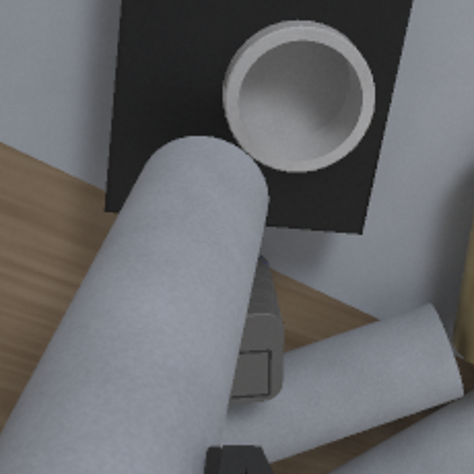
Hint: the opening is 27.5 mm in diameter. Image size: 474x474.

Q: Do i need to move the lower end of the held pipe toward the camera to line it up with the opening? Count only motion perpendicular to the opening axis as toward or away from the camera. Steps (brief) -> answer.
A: Leading end at (203, 196), opening at (301, 102)
Gap along the axis ≈ 13.0 mm
Pushed straight in, it lands at (200, 172)
Its miss has a component of 42.2 px away from the camera
Scale that way ≈ 4.27 px/mm
Offset = 42.2 / 4.27 = 9.9 mm
Answer: Yes

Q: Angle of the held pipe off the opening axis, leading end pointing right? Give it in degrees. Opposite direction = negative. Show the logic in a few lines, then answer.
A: Leading end at (203, 196)
50 mm back along its center line: (157, 326)
If it were straight, that would be at (220, 323)
The difference has a component of 61.6 px left
At about 6.3 px/mm, that's 61.6 / 6.3 = 9.8 mm
Its tail end leans asin(9.8 / 50) = 11° that way, so its leading end points right
Answer: 11

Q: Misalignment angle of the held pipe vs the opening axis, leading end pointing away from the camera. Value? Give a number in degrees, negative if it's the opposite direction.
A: 2
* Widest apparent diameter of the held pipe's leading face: 131 px
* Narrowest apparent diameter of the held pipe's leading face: 115 px
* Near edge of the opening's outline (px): (286, 42)
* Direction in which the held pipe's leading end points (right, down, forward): [0.00, -0.46, 0.89]
